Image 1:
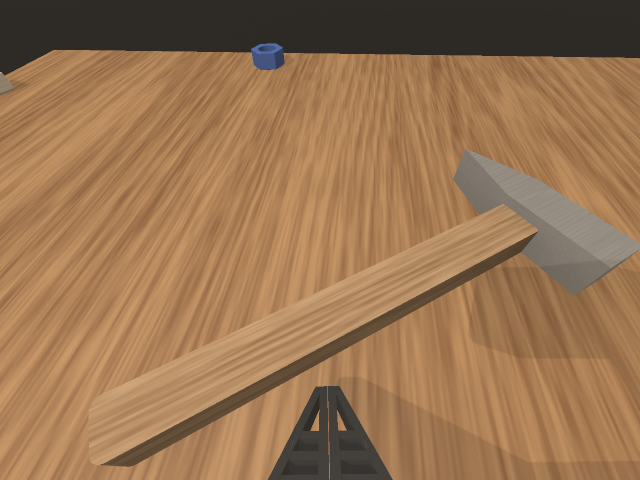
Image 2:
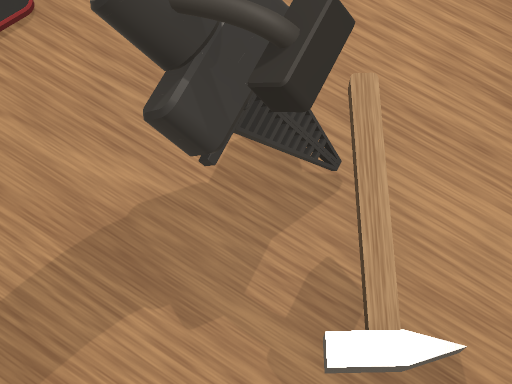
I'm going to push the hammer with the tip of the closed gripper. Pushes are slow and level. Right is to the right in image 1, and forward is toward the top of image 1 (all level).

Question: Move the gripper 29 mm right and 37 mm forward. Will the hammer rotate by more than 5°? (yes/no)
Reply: yes
